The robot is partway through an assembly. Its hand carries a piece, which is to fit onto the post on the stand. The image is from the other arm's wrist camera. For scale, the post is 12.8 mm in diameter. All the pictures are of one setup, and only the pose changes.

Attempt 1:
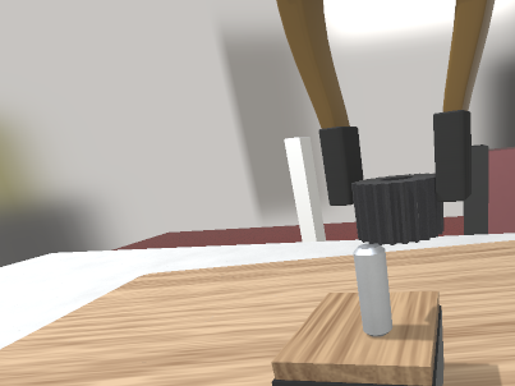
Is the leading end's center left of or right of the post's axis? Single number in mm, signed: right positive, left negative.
13

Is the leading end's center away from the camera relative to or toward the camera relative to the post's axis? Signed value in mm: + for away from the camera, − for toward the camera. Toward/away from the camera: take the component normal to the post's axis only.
8

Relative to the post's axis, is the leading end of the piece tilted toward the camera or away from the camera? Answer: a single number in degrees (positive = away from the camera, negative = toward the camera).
0

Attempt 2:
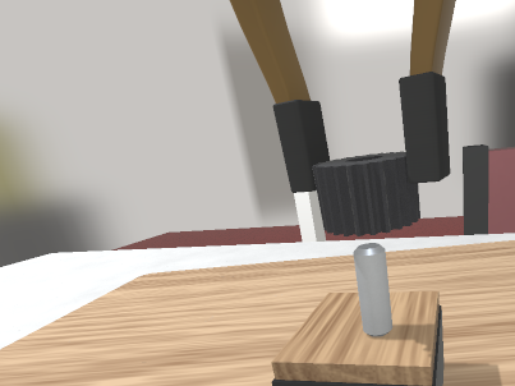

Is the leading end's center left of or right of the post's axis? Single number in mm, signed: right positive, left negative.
2

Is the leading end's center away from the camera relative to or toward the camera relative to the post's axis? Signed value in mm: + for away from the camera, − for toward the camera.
-6

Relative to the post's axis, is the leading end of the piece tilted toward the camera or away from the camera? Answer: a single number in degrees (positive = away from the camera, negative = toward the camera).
3

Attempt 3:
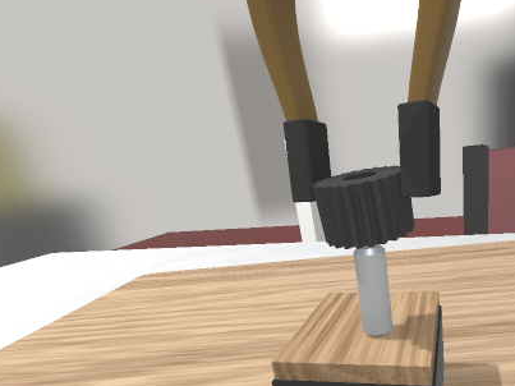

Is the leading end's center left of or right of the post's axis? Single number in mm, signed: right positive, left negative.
1

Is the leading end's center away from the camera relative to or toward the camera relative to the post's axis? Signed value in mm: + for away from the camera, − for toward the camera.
2

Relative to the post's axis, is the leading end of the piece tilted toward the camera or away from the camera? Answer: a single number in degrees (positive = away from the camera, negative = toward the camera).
4

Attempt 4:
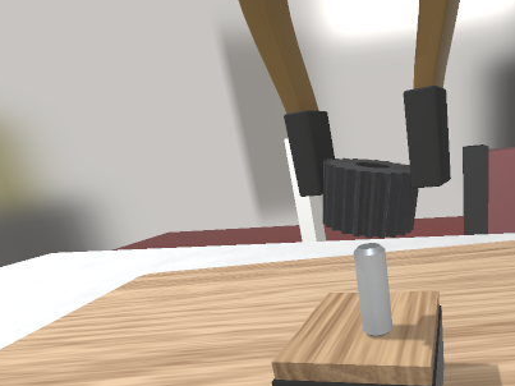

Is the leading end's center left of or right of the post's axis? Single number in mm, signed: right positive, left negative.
1

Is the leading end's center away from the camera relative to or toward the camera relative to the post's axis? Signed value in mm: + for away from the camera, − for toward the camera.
2

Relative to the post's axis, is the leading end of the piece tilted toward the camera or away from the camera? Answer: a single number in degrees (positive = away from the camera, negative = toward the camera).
5

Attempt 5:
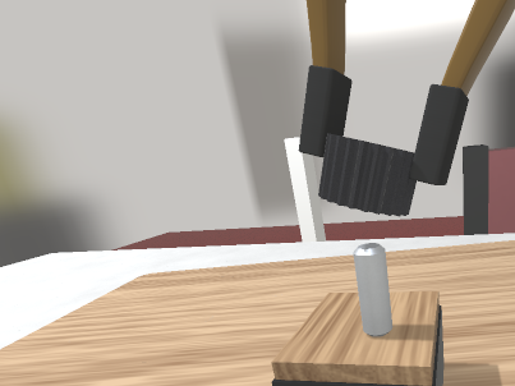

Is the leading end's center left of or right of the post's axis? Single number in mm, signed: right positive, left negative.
0

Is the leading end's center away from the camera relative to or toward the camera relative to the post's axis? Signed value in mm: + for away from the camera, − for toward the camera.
3

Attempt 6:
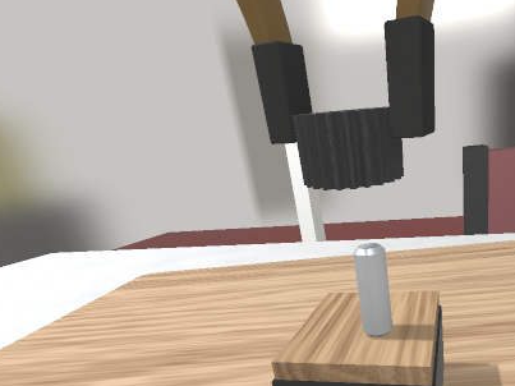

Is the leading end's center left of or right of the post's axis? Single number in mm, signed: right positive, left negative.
-2

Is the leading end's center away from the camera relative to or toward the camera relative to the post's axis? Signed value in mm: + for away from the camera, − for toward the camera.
-4

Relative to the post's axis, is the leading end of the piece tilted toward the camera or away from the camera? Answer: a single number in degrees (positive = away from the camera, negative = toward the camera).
6

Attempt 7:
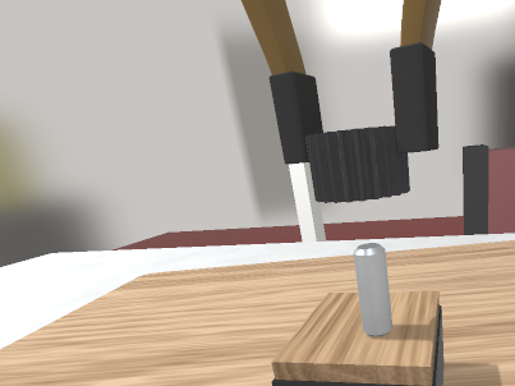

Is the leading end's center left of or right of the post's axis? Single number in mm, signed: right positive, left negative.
0

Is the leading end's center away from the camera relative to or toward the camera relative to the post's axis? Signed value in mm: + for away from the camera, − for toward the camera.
0

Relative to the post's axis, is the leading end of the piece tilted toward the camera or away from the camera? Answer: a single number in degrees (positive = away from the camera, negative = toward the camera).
0

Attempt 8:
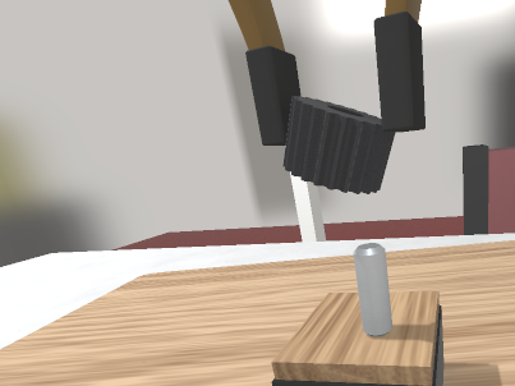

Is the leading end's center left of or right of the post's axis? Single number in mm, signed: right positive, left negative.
-10

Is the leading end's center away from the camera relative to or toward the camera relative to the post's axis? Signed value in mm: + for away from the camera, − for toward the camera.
-1

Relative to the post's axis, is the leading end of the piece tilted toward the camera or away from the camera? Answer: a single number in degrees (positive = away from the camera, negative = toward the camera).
11
